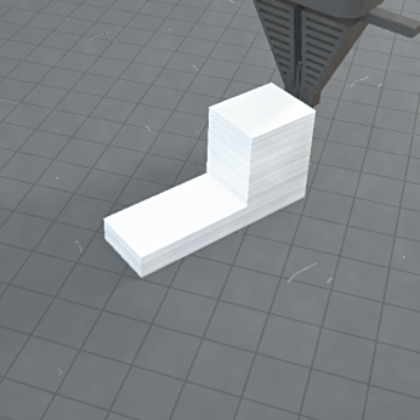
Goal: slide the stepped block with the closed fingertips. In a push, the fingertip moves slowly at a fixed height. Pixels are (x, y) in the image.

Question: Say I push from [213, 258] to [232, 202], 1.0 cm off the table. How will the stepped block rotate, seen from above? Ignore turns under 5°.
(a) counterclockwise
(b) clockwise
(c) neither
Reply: b
